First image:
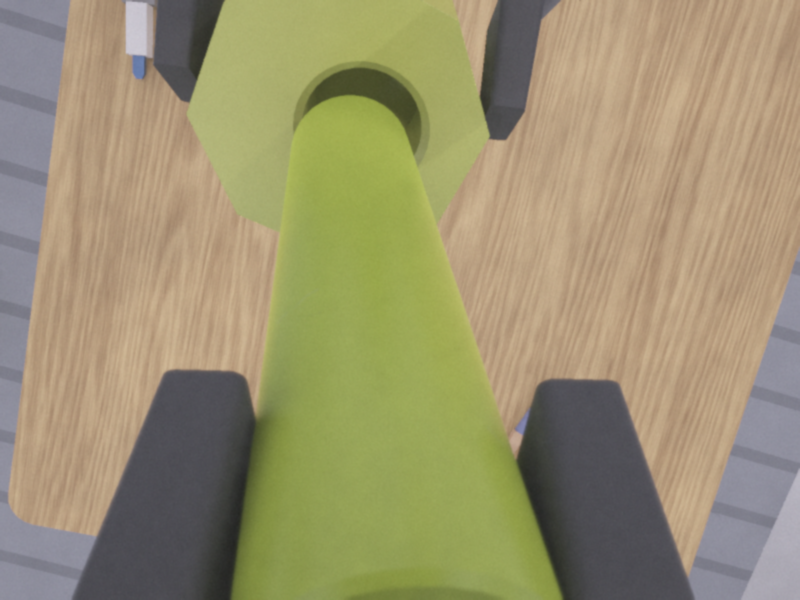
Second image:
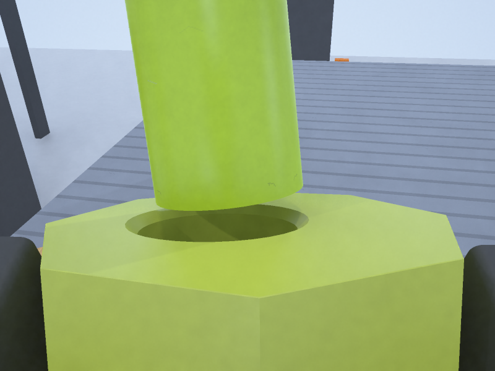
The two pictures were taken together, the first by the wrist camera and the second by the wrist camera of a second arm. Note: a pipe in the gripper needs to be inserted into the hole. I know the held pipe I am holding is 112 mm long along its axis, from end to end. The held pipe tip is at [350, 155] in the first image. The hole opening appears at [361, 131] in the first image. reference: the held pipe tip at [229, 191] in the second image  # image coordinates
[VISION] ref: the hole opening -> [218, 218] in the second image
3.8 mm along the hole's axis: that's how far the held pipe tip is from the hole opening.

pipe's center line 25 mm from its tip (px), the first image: [355, 201]
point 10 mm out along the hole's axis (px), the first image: [358, 148]
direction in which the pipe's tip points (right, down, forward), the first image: [-0.09, -0.51, 0.86]
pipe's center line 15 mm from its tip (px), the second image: [218, 101]
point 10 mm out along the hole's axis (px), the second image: [216, 156]
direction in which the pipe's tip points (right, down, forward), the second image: [0.11, 0.98, 0.18]
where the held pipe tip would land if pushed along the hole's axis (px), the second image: [230, 213]
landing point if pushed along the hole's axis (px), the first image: [351, 148]

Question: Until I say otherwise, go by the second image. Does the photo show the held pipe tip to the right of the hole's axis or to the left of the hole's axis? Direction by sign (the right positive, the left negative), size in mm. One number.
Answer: 2

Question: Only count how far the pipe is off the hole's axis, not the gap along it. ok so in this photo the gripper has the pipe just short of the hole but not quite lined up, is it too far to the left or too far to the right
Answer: too far to the right

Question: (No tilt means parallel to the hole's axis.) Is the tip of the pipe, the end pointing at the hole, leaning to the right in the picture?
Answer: Yes

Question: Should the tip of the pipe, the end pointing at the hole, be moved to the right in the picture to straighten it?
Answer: No

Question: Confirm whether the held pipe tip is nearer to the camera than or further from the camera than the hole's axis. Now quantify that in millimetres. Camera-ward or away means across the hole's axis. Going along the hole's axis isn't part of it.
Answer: 4 mm further

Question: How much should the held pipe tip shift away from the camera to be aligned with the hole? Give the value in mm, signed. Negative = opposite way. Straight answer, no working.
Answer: -4

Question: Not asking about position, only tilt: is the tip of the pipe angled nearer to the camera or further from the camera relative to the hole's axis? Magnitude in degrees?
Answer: 3° further

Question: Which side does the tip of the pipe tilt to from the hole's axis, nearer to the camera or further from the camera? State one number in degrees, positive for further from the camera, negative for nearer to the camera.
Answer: 3

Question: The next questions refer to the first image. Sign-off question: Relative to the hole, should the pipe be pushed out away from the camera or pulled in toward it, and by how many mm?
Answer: In toward the camera, 4 mm

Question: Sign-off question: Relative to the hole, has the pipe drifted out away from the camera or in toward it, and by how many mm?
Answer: Out away from the camera, 4 mm

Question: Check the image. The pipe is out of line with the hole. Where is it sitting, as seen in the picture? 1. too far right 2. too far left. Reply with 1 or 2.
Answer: 2
